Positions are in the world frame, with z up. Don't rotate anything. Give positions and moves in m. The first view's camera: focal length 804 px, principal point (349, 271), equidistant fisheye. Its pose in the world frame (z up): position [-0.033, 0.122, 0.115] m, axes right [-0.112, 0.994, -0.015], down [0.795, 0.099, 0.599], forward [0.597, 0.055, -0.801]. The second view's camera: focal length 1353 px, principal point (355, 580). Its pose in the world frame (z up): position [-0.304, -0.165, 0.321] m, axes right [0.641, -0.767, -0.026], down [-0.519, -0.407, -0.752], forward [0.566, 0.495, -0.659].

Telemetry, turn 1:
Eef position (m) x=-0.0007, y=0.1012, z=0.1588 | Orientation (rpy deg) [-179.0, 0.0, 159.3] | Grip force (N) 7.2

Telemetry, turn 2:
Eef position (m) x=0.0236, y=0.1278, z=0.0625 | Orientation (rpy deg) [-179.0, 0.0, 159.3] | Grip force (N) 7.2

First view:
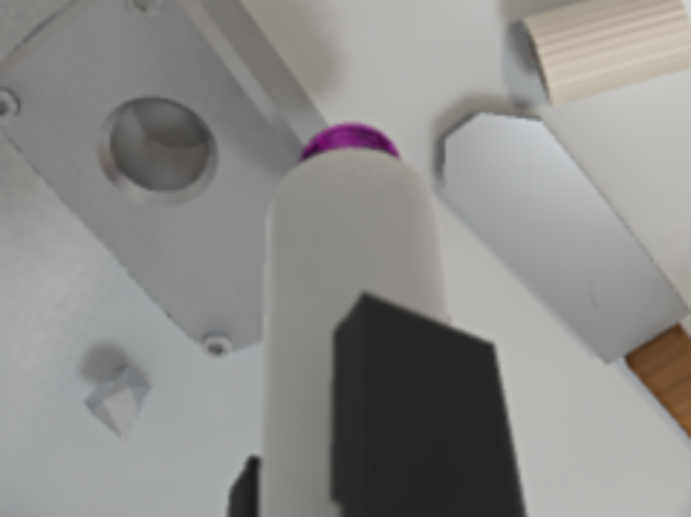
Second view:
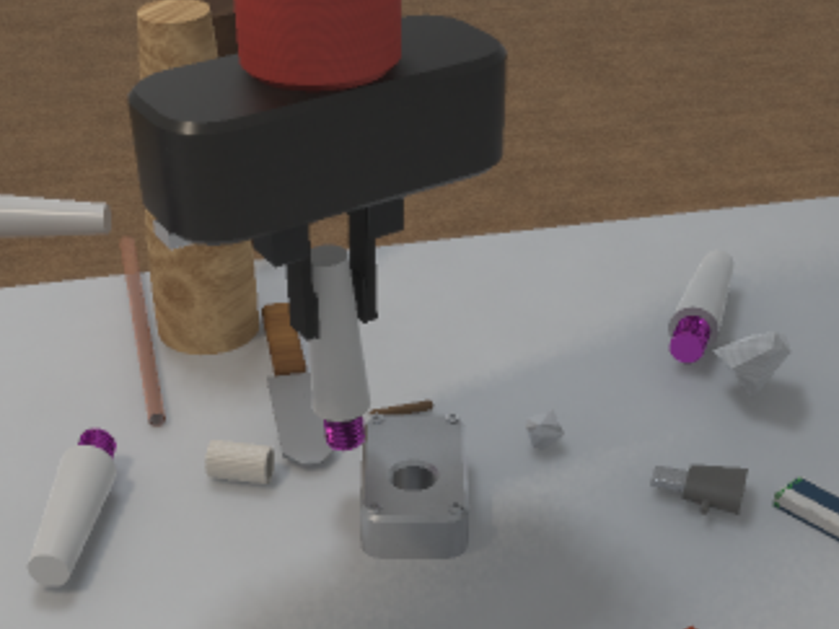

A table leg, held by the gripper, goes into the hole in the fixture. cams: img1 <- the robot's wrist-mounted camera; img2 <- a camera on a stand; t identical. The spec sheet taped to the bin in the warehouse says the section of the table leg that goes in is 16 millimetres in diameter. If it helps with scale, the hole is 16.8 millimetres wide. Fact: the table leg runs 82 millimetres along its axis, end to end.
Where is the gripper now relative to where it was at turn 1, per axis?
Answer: x=0.0243, y=0.0266, z=-0.0963

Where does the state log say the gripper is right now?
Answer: x=0.0236, y=0.1278, z=0.0625

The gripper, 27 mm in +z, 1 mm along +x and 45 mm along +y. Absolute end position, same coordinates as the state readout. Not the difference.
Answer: x=0.0246, y=0.1728, z=0.0895
